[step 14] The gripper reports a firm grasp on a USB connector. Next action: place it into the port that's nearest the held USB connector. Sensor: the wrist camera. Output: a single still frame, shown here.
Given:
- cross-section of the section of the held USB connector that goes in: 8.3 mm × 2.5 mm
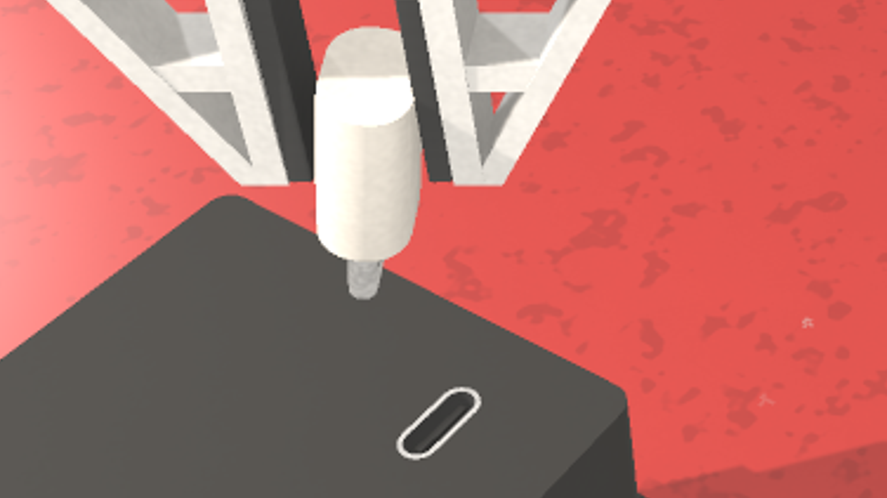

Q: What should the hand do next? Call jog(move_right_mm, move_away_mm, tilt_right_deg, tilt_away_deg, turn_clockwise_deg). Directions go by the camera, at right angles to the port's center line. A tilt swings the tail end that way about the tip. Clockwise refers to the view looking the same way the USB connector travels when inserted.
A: jog(3.1, -0.5, -8, 10, 32)
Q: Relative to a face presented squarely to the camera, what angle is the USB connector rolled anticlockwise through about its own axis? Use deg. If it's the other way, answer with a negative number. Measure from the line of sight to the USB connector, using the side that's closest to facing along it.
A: -10.2
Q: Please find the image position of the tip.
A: (369, 263)
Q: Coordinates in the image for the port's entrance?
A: (439, 422)
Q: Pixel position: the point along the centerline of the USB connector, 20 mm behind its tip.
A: (369, 112)
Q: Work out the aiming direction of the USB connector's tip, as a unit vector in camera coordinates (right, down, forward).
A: [-0.18, 0.67, 0.72]
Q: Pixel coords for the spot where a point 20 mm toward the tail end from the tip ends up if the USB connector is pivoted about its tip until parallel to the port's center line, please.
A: (329, 88)
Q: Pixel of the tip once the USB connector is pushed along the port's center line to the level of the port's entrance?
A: (406, 427)
